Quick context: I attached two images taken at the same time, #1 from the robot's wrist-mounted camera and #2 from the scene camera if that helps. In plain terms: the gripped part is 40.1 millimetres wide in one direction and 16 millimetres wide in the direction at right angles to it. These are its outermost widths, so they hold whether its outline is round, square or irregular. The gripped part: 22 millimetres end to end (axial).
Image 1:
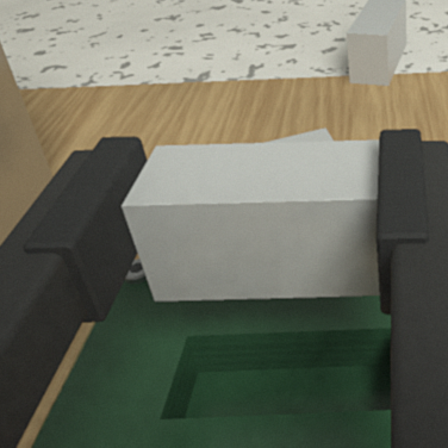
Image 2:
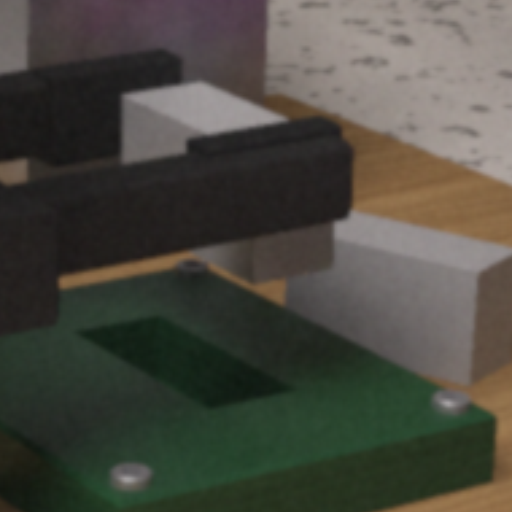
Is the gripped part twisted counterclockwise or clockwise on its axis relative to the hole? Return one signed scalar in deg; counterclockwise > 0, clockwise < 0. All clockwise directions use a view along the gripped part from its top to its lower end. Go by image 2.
-1

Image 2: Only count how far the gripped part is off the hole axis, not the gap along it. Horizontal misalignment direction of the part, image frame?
right

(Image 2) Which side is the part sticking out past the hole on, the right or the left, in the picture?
right

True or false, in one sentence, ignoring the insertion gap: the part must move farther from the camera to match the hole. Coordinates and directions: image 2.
False, it must not move farther from the camera.

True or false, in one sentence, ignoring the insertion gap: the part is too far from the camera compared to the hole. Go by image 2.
True, it is too far from the camera.

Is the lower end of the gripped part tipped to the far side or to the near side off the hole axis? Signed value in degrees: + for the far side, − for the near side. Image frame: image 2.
+1
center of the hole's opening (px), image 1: (284, 370)
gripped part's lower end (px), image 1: (277, 264)
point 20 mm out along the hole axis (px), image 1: (271, 296)
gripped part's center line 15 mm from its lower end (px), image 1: (265, 202)
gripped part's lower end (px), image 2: (225, 242)
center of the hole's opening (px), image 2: (182, 360)
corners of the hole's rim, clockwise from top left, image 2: (73, 331), (158, 315), (297, 390), (208, 409)
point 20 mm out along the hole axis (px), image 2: (186, 248)
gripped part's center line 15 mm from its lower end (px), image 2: (226, 157)
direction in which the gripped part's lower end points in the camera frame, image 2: [-0.02, 0.92, 0.40]
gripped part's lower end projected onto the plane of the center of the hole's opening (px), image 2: (221, 351)
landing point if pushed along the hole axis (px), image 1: (289, 334)

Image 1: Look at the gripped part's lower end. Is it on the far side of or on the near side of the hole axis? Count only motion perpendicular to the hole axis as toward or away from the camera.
far side

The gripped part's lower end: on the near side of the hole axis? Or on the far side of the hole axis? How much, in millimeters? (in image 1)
7.9 mm to the far side
